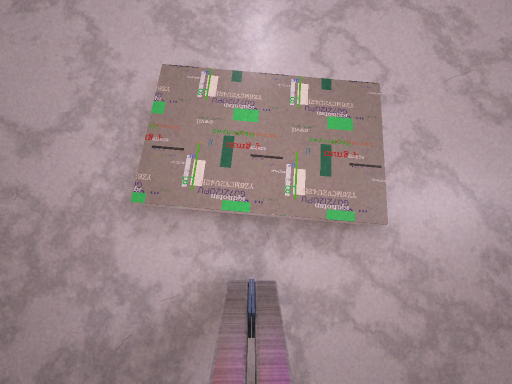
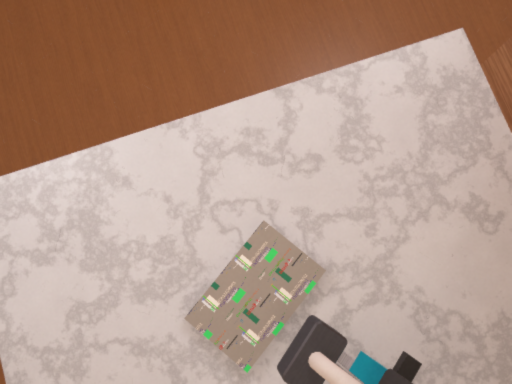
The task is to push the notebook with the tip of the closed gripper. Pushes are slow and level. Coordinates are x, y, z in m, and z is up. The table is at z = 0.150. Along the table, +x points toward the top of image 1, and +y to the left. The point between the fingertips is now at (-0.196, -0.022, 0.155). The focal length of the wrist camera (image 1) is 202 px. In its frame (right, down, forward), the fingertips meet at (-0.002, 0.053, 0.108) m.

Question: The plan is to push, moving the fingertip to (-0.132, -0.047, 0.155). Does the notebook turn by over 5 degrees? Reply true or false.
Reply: true

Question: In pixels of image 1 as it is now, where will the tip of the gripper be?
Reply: (292, 176)

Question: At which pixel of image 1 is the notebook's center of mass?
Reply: (265, 142)
